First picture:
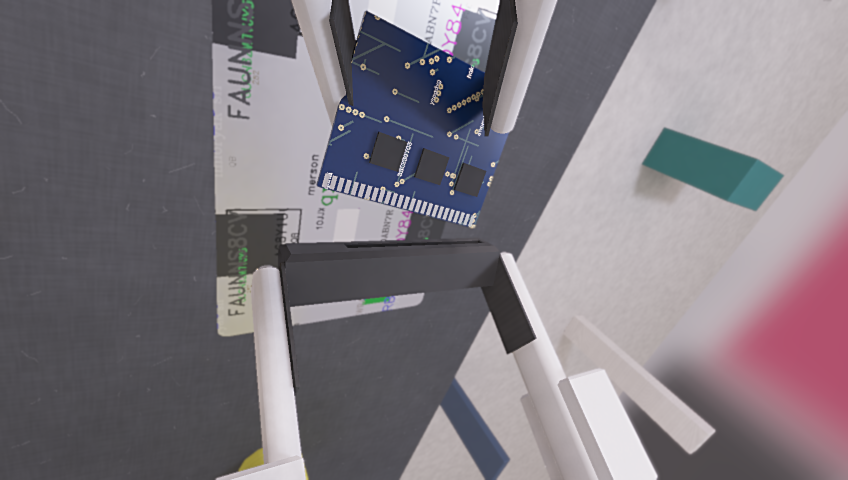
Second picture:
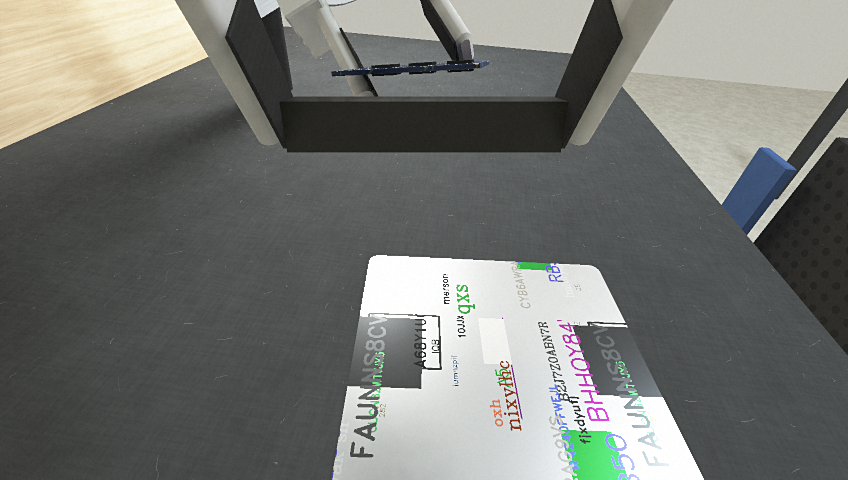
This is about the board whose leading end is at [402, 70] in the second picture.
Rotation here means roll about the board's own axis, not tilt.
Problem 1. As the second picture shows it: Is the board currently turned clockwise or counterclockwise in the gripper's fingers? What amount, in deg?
clockwise, 26°
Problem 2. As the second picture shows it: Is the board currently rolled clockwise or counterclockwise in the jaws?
clockwise
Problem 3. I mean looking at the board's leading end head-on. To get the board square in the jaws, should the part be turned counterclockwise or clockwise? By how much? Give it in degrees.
counterclockwise, 26°
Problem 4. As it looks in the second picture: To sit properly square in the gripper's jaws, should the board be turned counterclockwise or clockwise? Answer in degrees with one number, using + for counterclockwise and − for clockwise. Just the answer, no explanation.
26
